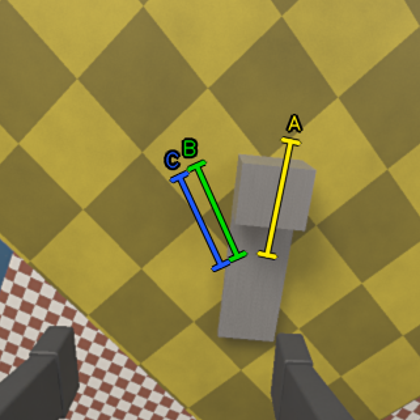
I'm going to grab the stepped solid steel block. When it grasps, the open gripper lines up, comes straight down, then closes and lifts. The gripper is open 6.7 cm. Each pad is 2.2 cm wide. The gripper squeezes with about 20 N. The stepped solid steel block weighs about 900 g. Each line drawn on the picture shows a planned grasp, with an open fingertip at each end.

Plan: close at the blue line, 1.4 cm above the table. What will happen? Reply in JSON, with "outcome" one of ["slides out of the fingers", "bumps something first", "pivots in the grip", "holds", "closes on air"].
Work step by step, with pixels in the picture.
Open fingertips: (179, 176) and (221, 265)
Way in: clear.
Between the pads: nothing. They close 0.3 cm short of it.
Answer: {"outcome": "closes on air"}
